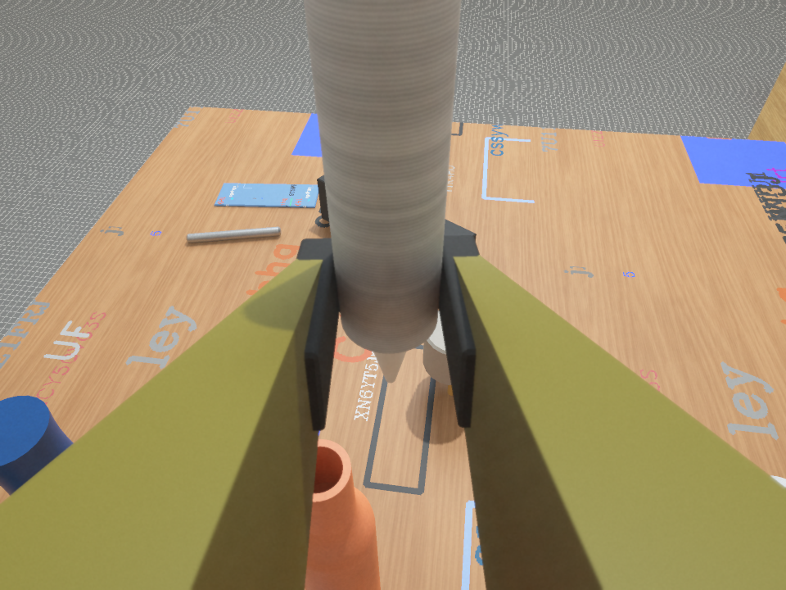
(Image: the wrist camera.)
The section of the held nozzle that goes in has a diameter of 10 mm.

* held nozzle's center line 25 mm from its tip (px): x=388, y=290
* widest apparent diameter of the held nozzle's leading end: 10 px
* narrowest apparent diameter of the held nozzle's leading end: 8 px
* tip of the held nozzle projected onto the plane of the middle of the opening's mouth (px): x=391, y=435
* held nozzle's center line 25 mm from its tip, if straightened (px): x=388, y=290
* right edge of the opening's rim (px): x=342, y=465
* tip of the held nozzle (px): x=390, y=378
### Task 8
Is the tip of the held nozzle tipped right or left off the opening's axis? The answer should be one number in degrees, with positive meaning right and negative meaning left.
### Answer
0
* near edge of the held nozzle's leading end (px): x=391, y=382
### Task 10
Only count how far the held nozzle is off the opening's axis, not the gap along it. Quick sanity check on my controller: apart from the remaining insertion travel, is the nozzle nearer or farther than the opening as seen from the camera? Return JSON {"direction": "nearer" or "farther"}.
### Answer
{"direction": "farther"}
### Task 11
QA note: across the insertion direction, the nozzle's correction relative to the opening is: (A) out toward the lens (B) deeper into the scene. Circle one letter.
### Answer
A
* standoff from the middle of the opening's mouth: 21.8 mm
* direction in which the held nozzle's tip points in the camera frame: [0.01, 0.69, 0.72]
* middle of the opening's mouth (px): x=317, y=469
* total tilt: 0 degrees
